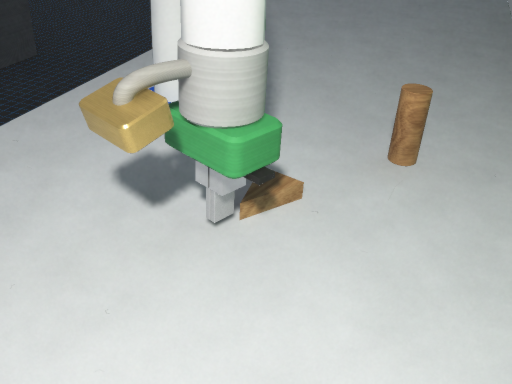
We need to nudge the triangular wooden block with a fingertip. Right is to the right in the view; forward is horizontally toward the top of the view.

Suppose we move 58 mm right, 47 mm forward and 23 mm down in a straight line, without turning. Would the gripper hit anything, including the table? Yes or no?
Yes
